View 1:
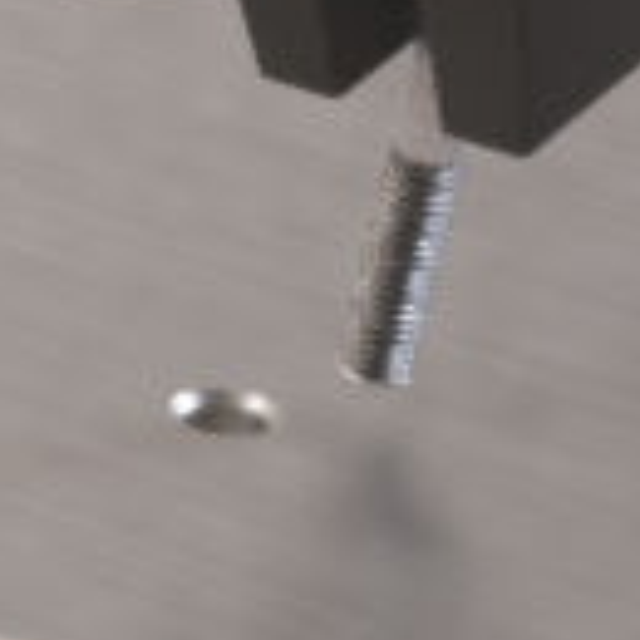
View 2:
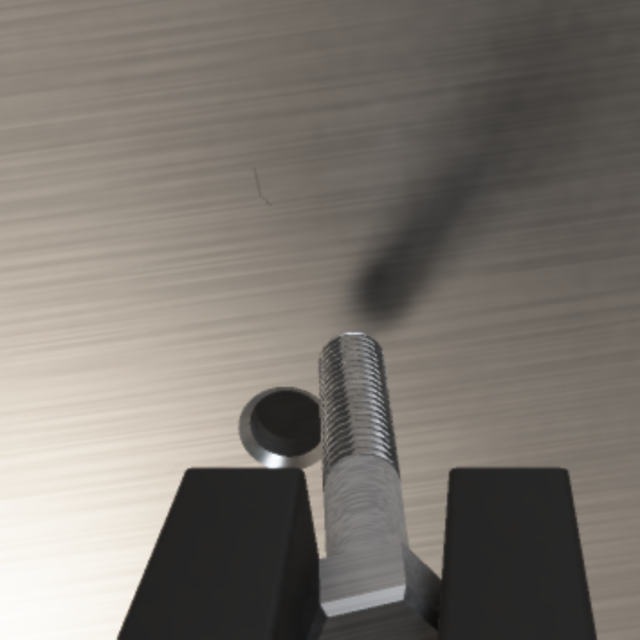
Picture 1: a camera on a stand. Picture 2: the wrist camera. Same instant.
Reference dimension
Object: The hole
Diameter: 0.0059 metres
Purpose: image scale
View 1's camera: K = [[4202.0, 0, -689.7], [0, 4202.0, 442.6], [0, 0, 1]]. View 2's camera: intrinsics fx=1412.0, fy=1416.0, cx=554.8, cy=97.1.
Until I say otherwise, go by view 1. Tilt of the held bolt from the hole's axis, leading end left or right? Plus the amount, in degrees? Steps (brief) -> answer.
Leading end at x=374, y=369
10 mm back along its center line: x=407, y=238
If it were straight, that would be at x=391, y=230
The difference has a component of 16.3 px right
At about 15.82 px/mm, that's 16.3 / 15.82 = 1.0 mm
Its rear end leans asin(1.0 / 10) = 6° that way, so its leading end points left
=> 6° left
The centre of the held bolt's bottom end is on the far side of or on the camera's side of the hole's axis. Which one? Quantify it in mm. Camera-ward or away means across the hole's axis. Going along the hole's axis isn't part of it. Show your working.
View 1: leading end at x=374, y=369, hole at x=226, y=412
View 2: leading end at x=351, y=359, hole at x=286, y=429
Let g be the gap along the axis, d the offset away from view 1's camera, and s the offset to the right in view 1
s ≈ 9.1 mm
In view 1 it looks 3.8 mm out along the axis: 0.91 g + 0.41 d - 0.01 s = 3.8
In view 2 it looks 3.3 mm across the axis (right is positive): -0.82 d + 0.58 s = 3.3
Solving: g = 3.2 mm, d = 2.4 mm
=> 2.4 mm to the far side
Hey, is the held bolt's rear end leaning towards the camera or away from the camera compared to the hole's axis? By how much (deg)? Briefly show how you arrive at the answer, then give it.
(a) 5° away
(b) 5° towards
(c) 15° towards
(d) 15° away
If it were straight, the held bolt would be seen about 67° from end-on
It's seen about 62° from end-on
Its rear end leans 67 - 62 = 5° towards the camera, so its leading end points away from the camera
=> b
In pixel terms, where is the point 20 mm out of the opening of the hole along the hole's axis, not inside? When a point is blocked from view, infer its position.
x=257, y=131
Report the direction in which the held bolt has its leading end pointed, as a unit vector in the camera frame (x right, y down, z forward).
[-0.08, 0.85, 0.53]
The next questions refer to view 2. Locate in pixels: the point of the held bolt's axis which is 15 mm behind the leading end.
x=361, y=473
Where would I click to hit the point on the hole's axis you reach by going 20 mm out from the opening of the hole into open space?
x=241, y=594
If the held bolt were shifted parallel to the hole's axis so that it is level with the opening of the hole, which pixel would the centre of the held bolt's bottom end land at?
x=355, y=339
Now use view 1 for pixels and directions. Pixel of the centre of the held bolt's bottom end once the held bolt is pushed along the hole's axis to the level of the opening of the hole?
x=368, y=412
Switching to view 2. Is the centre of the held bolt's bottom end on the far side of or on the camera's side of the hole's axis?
Camera's side
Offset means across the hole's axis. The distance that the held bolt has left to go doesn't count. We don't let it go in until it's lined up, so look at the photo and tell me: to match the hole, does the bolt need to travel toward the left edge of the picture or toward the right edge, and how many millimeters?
Toward the left edge, 3.5 mm
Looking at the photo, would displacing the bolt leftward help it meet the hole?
Yes
